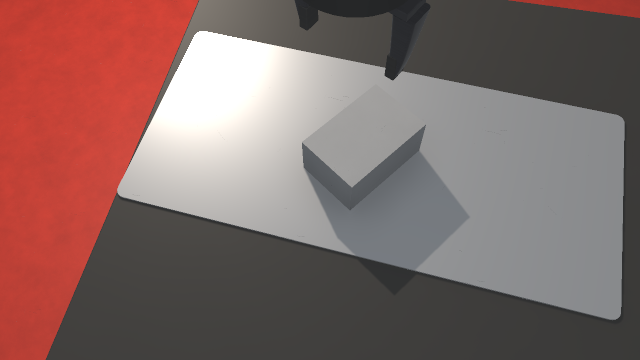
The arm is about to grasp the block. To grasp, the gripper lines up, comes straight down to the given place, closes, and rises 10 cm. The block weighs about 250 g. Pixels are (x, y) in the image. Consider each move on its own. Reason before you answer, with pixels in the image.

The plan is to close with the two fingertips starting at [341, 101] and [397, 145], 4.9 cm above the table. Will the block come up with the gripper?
Way in: clear.
Between the pads: nothing. They close 0.3 cm short of it.
Answer: No.

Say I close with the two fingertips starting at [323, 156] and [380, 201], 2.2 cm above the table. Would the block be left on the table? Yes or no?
Way in: a finger hits the block at [322, 135].
Answer: Yes
